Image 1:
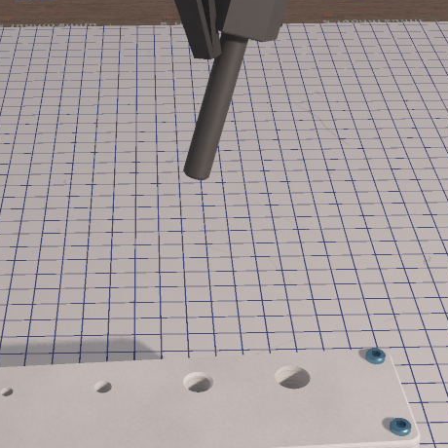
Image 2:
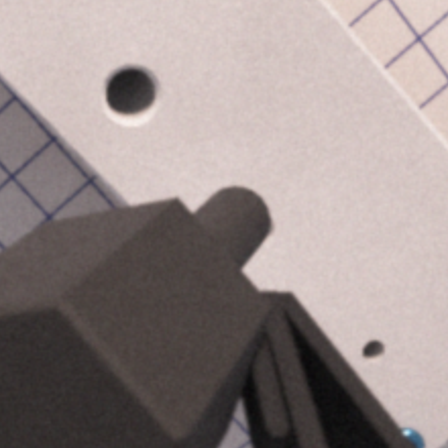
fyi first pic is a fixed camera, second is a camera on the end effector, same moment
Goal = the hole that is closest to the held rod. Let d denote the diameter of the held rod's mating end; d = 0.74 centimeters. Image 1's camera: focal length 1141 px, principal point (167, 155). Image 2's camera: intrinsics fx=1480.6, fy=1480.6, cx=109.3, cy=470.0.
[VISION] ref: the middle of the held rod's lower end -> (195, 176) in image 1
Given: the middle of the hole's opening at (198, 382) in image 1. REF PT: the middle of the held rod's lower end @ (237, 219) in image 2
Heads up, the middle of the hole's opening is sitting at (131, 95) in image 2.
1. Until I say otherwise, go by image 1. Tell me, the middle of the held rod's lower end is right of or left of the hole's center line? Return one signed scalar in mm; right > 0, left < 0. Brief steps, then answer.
Tip at (195, 176), hole at (198, 382)
Gap along the axis ≈ 75.4 mm
Pushed straight in, it lands at (193, 388)
Its miss has a component of 4.5 px left
Scale that way ≈ 3.26 px/mm
Offset = 4.5 / 3.26 = 1.4 mm
So: -1.4

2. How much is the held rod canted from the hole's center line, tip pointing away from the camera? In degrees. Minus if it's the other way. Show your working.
If it were straight, the held rod would be seen about 59° from end-on
It's seen about 75° from end-on
Its back end leans 75 - 59 = 16° away from the camera, so its tip points towards the camera
So: -16

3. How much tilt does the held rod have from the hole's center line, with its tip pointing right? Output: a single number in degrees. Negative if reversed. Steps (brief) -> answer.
Tip at (195, 176)
30 mm back along its center line: (224, 71)
If it were straight, that would be at (196, 77)
The difference has a component of 29.2 px right
At about 3.81 px/mm, that's 29.2 / 3.81 = 7.7 mm
Its back end leans asin(7.7 / 30) = 15° that way, so its tip points left
So: -15

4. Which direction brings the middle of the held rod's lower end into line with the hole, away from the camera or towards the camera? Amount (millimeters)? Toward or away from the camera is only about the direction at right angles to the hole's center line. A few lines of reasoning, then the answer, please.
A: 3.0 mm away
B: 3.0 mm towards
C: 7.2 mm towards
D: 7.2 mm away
Tip at (195, 176), hole at (198, 382)
Gap along the axis ≈ 75.4 mm
Pushed straight in, it lands at (193, 388)
Its miss has a component of 6.6 px towards the camera
Scale that way ≈ 2.19 px/mm
Offset = 6.6 / 2.19 = 3.0 mm
So: A
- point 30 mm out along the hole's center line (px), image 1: (199, 303)
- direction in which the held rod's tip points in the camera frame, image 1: [-0.26, 0.93, 0.25]
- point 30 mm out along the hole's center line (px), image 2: (155, 136)
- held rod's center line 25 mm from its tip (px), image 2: (184, 276)
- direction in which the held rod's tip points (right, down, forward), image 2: [0.27, -0.36, 0.89]
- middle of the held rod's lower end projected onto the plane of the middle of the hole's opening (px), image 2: (152, 89)
